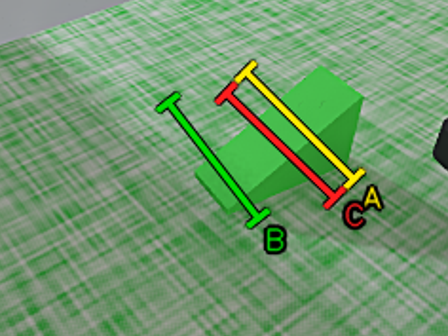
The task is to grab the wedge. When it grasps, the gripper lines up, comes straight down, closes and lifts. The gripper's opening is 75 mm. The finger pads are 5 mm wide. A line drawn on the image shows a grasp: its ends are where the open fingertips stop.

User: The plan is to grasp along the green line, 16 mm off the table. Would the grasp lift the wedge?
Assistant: No
